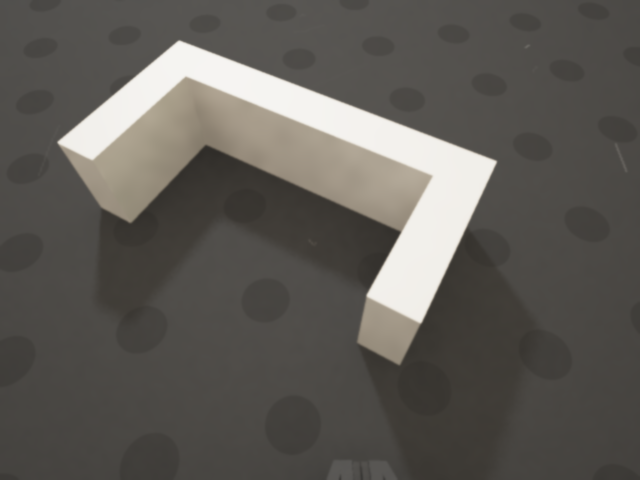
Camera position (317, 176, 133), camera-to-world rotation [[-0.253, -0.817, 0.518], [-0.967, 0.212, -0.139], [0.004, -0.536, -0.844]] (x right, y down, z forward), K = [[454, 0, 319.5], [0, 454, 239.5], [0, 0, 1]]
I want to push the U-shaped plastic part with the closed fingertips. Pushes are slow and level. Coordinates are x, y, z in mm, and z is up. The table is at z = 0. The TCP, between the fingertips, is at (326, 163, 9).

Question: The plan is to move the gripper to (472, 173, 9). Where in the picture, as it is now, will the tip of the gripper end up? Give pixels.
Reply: (229, 90)

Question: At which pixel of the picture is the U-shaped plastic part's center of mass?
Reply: (293, 167)

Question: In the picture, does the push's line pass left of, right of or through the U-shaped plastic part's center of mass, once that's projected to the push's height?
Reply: Left of it

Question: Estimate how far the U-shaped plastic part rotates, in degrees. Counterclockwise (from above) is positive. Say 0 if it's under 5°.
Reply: -17
